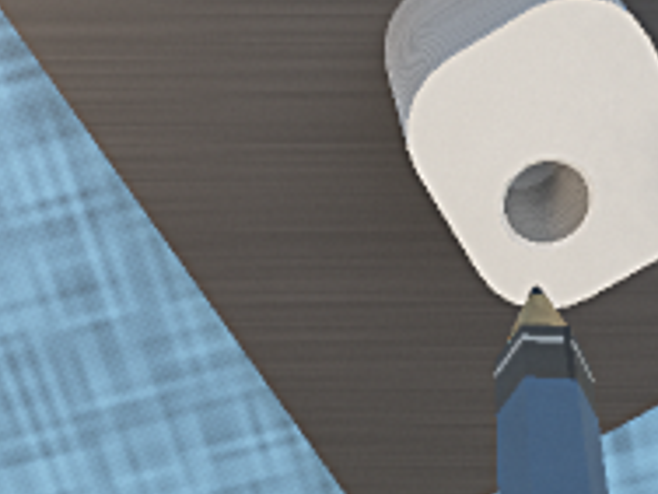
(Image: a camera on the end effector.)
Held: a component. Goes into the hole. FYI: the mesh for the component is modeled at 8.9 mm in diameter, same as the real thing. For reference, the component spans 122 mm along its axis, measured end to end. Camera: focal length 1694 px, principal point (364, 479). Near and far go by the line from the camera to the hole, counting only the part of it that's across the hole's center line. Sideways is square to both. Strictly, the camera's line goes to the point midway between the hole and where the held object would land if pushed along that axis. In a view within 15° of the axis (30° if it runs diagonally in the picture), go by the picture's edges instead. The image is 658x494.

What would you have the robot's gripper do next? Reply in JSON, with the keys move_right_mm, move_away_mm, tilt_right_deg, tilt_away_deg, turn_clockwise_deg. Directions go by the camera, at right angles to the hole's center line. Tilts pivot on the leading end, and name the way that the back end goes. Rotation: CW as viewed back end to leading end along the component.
{"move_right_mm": 4.8, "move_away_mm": 7.9, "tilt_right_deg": 6, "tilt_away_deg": 3, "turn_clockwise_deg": 0}
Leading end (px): (536, 288)
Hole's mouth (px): (548, 205)
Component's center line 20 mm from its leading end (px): (543, 371)
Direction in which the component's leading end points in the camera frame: [0.06, -0.48, 0.88]
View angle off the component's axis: 22°
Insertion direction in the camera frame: [-0.06, -0.49, 0.87]
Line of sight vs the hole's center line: 22°
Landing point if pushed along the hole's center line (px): (488, 165)
